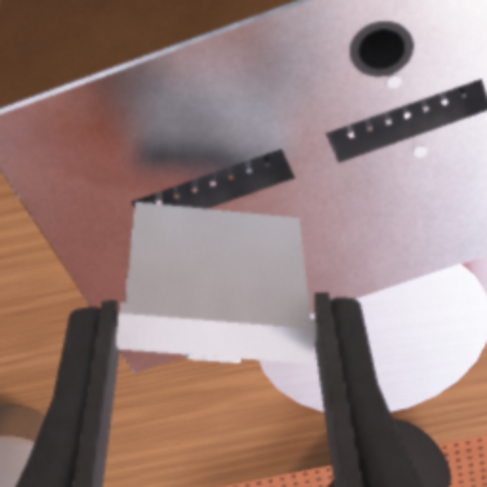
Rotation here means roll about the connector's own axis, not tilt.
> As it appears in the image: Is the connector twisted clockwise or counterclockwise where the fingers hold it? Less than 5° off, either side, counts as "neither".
Clockwise
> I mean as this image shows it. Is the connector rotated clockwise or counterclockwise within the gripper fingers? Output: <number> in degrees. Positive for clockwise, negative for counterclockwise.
9
